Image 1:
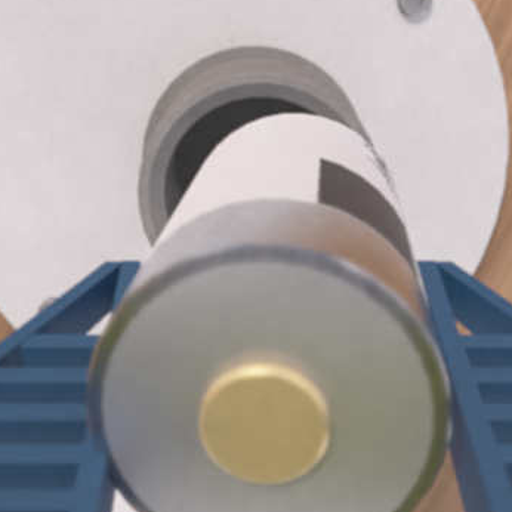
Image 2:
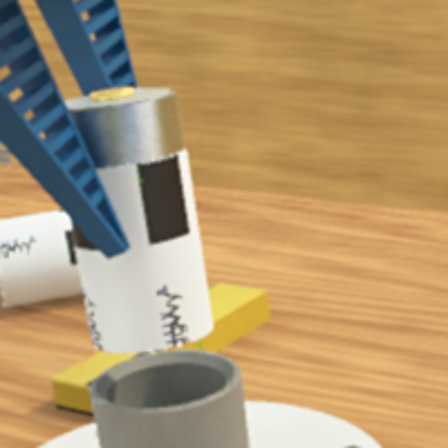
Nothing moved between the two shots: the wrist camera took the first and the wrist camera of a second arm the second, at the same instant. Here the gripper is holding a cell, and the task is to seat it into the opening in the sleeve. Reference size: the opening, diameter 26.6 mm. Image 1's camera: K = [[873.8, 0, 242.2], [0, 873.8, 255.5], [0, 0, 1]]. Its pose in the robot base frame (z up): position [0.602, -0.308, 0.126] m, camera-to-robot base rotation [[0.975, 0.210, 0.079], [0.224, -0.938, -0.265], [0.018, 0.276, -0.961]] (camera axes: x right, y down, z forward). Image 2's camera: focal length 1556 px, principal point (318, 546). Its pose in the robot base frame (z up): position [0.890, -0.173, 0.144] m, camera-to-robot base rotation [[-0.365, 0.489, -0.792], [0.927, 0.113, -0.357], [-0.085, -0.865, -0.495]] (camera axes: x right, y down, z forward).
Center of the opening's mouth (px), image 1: (260, 196)
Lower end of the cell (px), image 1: (294, 217)
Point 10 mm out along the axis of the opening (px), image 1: (263, 212)
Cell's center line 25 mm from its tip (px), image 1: (283, 290)
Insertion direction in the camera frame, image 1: [-0.02, -0.28, 0.96]
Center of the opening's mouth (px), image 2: (165, 378)
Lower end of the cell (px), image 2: (153, 336)
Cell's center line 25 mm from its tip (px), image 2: (133, 220)
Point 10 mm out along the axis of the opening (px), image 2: (159, 336)
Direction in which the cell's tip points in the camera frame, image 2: [0.12, 0.92, 0.38]
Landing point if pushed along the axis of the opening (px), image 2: (160, 386)
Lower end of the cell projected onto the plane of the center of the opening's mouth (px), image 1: (288, 197)

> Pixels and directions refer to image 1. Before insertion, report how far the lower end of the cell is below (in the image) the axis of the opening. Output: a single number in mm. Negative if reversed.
0.2

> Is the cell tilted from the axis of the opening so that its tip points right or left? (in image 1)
Right

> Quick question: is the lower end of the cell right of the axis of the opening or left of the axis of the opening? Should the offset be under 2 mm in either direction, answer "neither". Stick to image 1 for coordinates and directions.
Right

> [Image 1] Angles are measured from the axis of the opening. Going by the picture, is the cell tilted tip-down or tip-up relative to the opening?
tip-up

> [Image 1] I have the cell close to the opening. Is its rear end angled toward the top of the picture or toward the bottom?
Bottom

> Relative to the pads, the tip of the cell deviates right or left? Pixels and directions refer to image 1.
Right

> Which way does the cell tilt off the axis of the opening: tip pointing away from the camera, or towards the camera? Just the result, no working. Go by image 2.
Towards

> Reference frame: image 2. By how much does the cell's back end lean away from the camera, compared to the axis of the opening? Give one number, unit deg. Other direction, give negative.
7
